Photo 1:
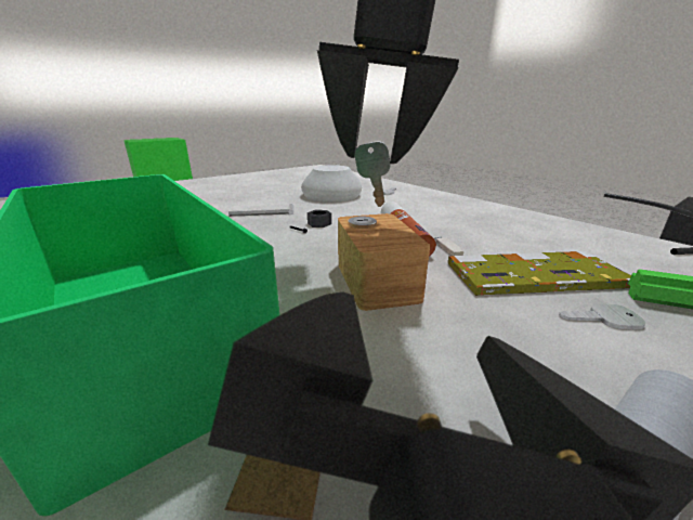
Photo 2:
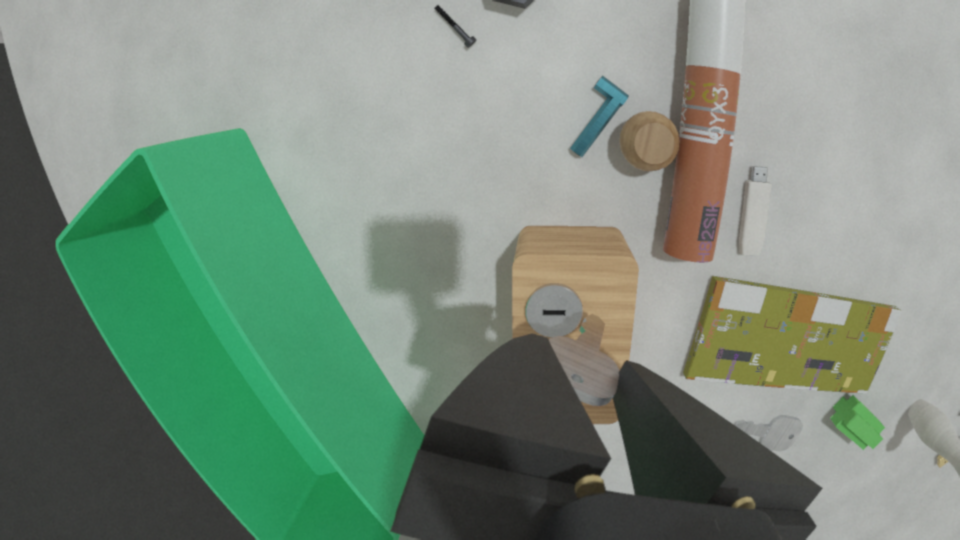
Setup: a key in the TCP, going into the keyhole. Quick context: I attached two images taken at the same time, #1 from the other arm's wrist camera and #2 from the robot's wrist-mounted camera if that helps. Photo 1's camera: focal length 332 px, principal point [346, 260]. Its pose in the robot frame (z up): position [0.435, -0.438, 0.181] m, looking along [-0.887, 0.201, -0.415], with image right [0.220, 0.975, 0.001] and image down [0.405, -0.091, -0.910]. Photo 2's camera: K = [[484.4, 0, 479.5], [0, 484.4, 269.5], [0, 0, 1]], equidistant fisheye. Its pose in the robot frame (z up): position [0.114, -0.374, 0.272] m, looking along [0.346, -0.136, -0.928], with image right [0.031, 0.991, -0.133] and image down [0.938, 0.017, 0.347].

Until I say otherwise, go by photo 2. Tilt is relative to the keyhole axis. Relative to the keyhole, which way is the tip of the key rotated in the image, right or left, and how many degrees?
Right, 12 degrees
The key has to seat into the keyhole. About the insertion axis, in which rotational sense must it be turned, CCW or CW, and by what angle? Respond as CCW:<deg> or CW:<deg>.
CCW:20
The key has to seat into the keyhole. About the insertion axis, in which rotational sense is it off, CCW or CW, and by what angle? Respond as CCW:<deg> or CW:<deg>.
CW:20
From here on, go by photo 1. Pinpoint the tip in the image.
[379, 206]
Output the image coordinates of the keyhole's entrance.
[362, 220]
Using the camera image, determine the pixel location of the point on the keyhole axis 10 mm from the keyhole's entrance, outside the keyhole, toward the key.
[362, 207]
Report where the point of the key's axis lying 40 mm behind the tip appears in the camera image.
[371, 154]
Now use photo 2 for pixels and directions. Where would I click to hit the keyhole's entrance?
[554, 312]
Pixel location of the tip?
[594, 317]
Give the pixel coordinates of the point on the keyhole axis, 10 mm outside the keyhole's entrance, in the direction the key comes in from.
[554, 324]
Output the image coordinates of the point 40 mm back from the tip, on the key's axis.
[577, 376]
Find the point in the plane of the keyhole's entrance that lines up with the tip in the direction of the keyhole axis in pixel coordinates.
[592, 306]
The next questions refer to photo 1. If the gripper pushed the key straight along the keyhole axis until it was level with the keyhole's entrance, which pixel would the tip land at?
[379, 217]
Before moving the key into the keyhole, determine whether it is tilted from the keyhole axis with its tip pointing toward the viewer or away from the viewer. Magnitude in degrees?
Away, 4 degrees
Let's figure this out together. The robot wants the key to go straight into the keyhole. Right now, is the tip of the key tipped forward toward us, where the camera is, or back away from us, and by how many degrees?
Back away from us, 4 degrees.
